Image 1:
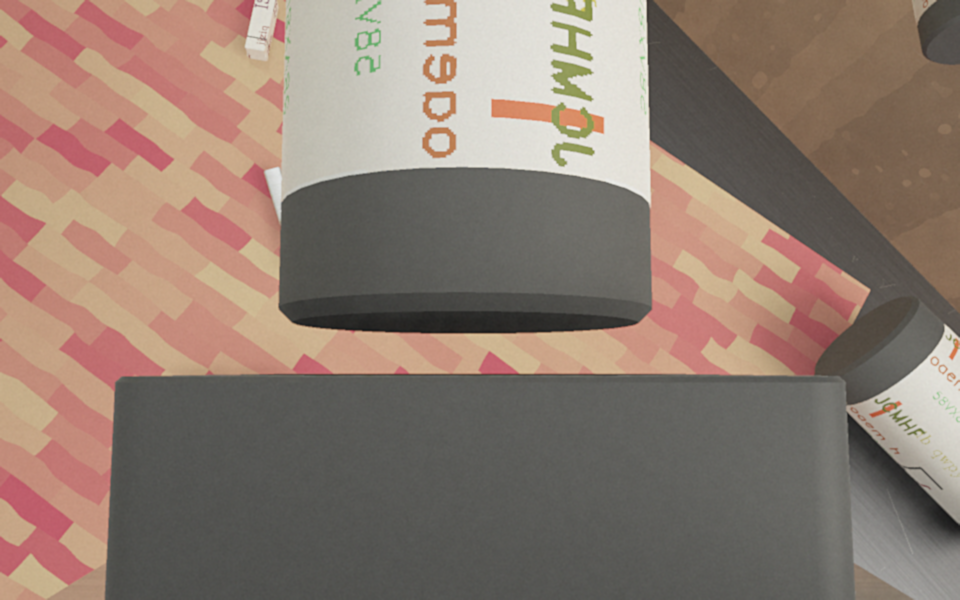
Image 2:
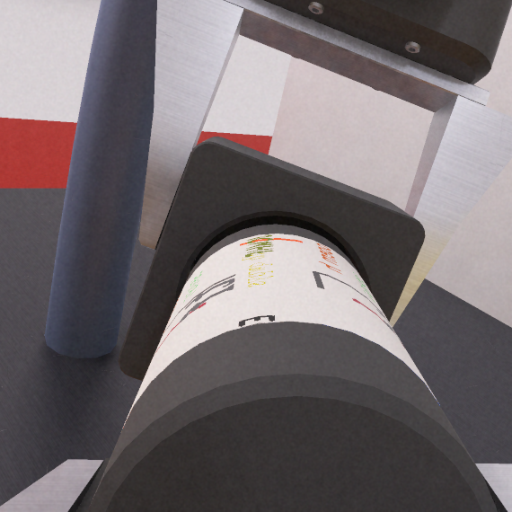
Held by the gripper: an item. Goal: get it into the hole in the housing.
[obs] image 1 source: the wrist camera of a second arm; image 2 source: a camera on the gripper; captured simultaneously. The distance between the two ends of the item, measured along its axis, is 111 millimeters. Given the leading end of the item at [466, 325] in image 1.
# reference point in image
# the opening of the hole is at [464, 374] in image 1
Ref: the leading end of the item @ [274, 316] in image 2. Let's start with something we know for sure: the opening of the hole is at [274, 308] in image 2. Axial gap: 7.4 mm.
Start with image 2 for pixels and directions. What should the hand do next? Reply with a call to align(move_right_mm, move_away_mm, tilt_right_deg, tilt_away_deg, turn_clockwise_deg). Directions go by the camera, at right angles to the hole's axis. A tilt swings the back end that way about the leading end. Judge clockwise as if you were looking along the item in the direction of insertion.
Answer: align(0.2, 0.0, 0, 0, 0)
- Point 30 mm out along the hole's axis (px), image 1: [465, 179]
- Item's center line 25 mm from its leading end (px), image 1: [466, 164]
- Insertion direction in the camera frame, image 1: [0.00, 1.00, -0.10]
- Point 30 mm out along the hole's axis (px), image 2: [277, 342]
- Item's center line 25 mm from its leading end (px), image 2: [276, 346]
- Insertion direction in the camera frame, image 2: [-0.03, -0.19, 0.98]
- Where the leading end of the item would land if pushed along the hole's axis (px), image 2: [273, 308]
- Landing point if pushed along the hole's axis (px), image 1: [466, 374]
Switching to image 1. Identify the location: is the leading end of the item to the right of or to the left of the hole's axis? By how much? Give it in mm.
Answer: 0 mm
